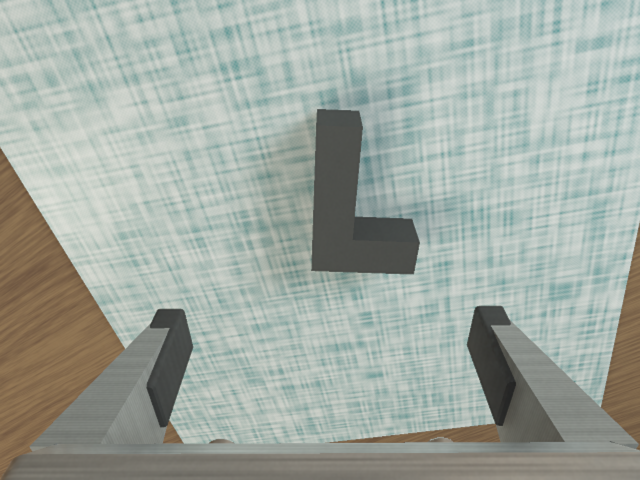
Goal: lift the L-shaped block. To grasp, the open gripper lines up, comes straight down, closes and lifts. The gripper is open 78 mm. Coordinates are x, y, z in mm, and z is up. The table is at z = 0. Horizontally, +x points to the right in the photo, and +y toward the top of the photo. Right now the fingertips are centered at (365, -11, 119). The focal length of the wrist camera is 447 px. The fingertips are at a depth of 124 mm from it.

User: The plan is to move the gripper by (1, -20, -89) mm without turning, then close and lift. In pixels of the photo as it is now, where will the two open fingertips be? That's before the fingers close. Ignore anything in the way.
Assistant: (245, 226) and (411, 224)

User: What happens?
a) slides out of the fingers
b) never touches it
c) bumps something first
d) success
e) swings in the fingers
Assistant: b
